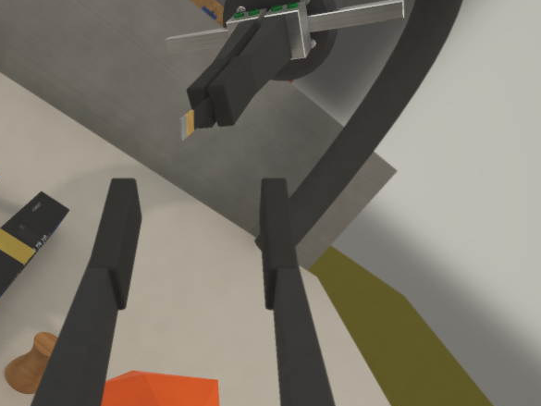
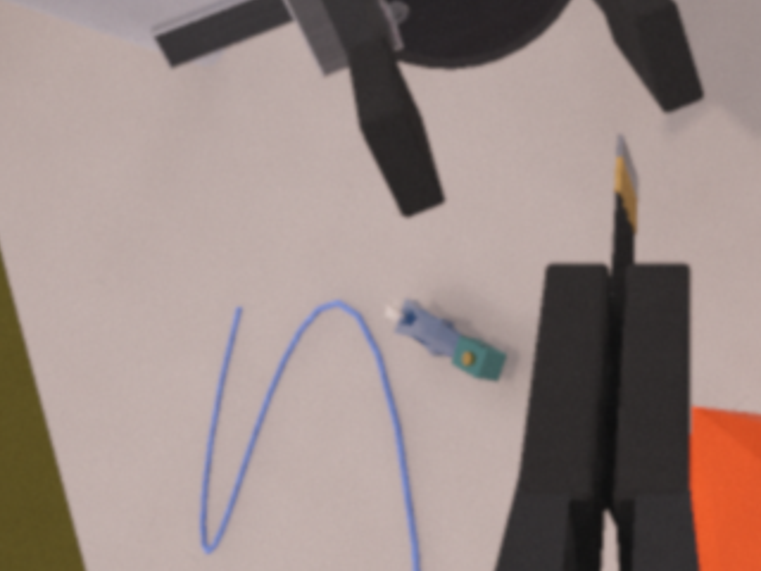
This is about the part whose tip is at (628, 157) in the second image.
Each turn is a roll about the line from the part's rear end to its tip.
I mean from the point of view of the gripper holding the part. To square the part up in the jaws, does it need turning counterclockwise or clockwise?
clockwise

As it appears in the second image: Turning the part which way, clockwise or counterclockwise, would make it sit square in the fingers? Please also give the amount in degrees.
clockwise, 13°

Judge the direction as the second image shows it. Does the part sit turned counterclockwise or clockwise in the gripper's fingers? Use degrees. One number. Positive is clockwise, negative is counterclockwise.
-13

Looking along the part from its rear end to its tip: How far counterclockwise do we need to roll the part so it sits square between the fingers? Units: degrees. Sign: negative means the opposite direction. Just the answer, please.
-13
